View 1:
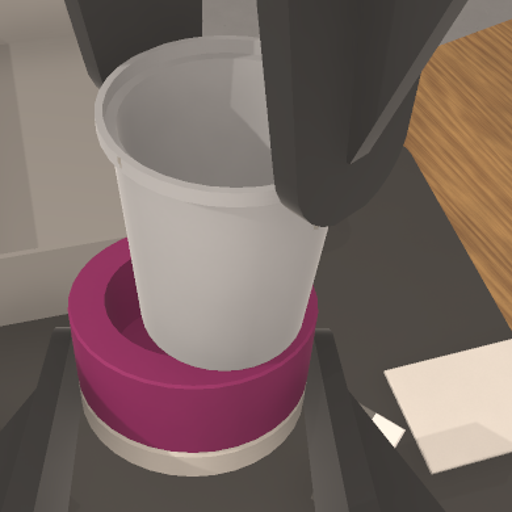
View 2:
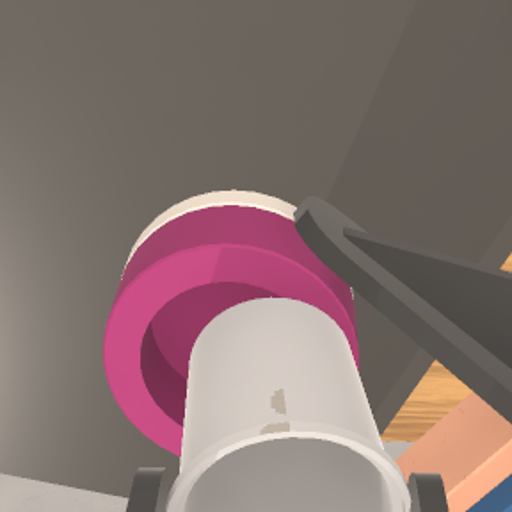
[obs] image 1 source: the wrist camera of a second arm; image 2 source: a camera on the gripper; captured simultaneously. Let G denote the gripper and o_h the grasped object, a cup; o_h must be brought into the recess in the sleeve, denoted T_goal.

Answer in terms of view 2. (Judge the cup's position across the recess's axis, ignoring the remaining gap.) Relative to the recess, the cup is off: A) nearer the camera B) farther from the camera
A
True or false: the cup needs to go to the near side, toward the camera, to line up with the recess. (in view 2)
False
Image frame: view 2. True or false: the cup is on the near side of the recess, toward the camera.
True
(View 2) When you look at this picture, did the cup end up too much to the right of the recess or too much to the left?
right
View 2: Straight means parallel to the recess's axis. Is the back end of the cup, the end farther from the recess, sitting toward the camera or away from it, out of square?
Away from it
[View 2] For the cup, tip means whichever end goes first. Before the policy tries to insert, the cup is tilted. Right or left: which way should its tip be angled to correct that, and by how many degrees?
Right, 5.6 degrees
